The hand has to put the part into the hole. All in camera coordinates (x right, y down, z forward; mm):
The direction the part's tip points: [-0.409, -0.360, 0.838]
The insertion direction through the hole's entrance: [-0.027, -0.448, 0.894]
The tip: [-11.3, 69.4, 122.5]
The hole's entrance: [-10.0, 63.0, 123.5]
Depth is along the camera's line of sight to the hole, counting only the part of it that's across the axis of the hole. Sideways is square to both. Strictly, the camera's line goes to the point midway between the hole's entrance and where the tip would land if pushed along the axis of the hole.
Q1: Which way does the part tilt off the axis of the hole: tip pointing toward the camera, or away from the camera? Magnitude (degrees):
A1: away, 5.1°
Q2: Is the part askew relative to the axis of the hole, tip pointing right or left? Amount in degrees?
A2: left, 22.3°
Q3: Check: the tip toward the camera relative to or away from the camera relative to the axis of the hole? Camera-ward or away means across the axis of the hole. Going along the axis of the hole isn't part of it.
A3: away
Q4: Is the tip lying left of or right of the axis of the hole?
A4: left
